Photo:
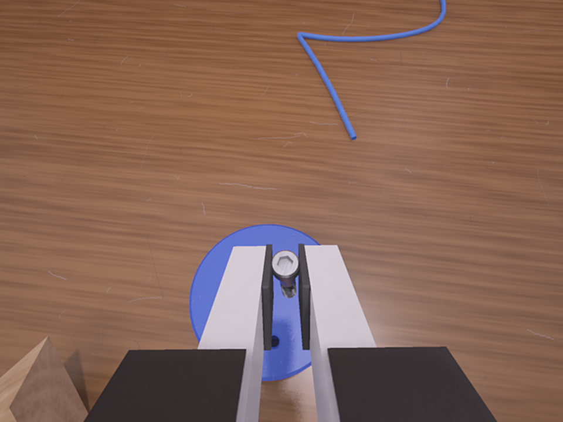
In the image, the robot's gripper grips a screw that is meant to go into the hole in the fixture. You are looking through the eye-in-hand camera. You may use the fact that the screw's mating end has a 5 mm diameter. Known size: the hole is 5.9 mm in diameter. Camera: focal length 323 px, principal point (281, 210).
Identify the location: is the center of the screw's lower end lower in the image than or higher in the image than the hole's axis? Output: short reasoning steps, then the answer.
Tip at (289, 291), hole at (273, 341)
Gap along the axis ≈ 73.7 mm
Pushed straight in, it lands at (288, 324)
Its miss has a component of 16.3 px up in the image
Scale that way ≈ 1.99 px/mm
Offset = 16.3 / 1.99 = 8.2 mm
So: Higher
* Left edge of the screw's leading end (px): (282, 291)
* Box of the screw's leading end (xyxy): [282, 284, 296, 298]
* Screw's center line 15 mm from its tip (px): (287, 277)
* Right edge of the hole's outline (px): (279, 341)
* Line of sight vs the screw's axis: 15°
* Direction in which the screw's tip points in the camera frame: [0.06, 0.49, 0.87]
